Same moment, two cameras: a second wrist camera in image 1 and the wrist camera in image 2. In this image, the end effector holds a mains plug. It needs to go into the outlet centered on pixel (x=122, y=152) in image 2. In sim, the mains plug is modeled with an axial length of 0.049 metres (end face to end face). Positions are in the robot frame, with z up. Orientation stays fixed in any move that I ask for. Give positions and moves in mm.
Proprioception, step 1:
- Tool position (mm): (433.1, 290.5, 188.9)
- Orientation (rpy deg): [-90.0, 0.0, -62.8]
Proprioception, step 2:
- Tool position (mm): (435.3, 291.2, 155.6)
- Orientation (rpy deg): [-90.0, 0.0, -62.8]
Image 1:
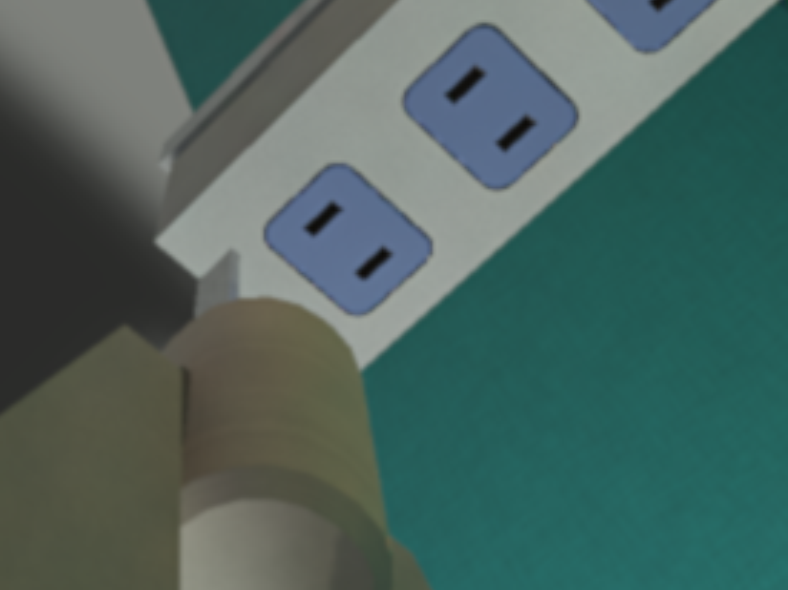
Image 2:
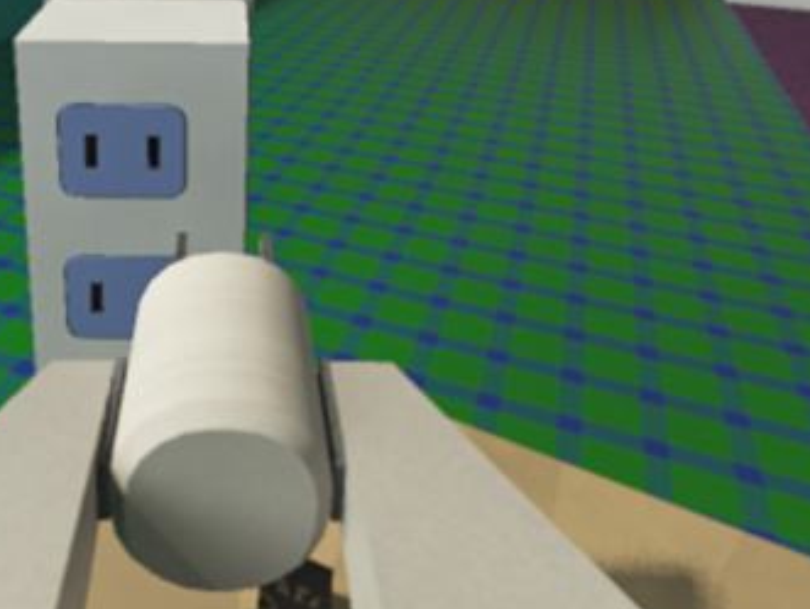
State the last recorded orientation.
[-90.0, 0.0, -62.8]
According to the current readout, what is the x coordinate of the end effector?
435.3 mm
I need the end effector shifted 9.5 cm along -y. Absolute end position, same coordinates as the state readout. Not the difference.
(435.3, 196.2, 155.6)
